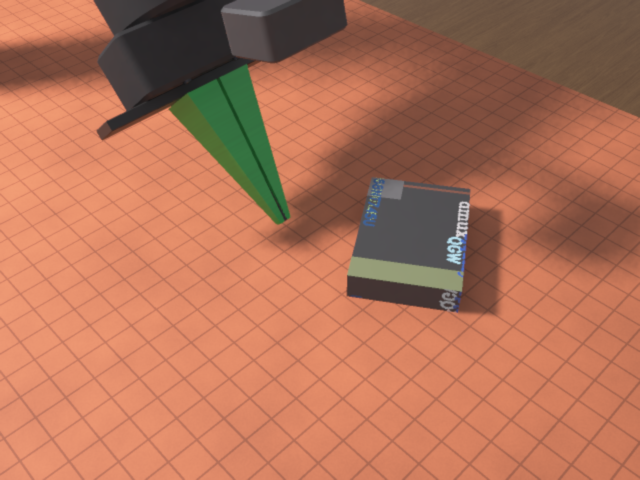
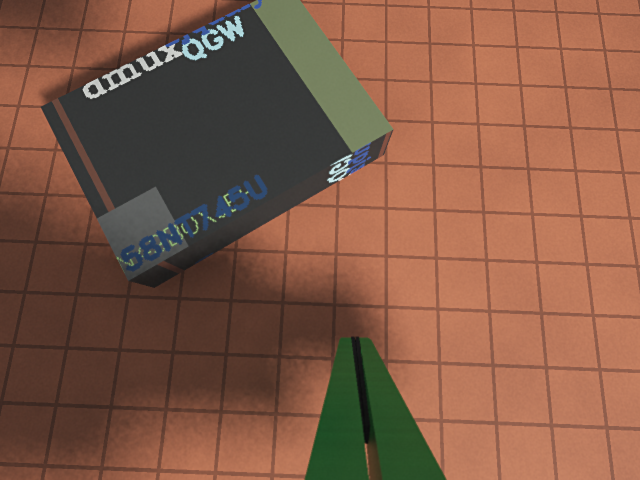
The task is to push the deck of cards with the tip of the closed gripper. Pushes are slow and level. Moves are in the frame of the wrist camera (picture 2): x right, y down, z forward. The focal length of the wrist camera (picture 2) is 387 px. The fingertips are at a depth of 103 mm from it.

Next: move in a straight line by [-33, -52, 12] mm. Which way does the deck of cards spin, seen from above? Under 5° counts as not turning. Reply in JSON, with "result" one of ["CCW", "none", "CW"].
{"result": "none"}

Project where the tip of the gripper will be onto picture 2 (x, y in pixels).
[240, 159]

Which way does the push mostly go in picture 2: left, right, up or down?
up

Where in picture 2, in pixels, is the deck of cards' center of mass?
[223, 132]

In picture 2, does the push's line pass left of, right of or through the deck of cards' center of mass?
Through it
